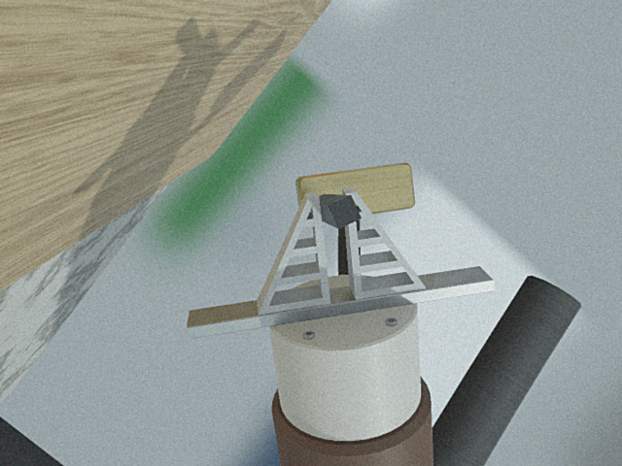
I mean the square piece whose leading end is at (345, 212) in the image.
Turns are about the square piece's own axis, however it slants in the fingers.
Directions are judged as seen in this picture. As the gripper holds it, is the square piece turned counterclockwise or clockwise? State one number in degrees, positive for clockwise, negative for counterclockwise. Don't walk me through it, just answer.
-17
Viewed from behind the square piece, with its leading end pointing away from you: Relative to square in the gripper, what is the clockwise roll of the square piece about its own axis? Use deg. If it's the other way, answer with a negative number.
17
